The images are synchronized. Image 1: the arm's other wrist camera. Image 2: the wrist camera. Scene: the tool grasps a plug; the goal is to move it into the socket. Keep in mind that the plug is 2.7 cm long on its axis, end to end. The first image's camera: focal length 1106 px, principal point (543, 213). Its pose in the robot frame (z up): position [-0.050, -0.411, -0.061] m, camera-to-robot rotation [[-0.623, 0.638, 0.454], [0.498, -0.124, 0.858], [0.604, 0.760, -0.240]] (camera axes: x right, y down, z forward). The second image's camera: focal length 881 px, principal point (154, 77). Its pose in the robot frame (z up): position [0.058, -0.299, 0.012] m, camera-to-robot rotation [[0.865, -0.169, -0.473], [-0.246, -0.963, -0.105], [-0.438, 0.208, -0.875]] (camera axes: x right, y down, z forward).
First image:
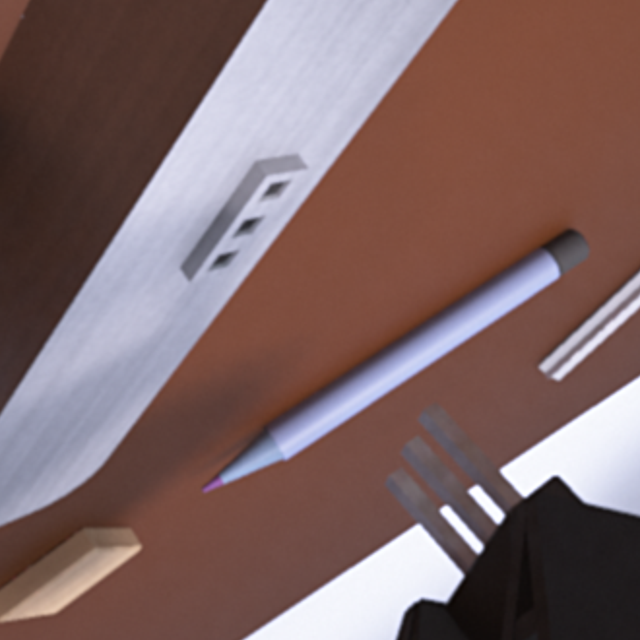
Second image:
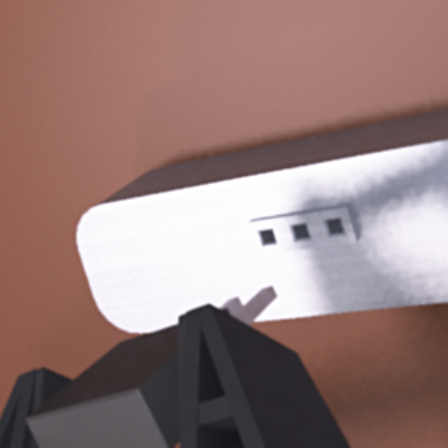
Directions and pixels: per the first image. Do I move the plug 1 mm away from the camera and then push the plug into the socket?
Not yet. That move goes the wrong way. Tilt the plug's tail end 6 degrees left and 6 degrees away from the camera, pivoting on its leading end. Roll it 13 degrees clockwise, as seen from its tail end. Move the plug 1 mm towards the camera. Then push it straight in.
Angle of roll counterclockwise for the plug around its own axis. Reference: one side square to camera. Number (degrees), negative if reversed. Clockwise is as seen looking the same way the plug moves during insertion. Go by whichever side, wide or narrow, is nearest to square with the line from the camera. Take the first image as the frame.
-35
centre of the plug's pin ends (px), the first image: (409, 444)
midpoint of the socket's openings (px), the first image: (248, 226)
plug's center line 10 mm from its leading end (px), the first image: (487, 531)
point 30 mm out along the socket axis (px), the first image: (440, 498)
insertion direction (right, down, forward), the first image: [-0.60, -0.76, 0.24]
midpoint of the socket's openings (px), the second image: (300, 232)
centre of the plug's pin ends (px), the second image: (236, 303)
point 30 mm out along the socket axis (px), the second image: (221, 330)
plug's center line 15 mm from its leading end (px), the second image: (165, 367)
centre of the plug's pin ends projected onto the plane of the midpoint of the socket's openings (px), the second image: (299, 227)
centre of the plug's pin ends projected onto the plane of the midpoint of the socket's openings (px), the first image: (254, 225)
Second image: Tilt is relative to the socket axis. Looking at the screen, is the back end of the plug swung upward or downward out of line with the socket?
downward
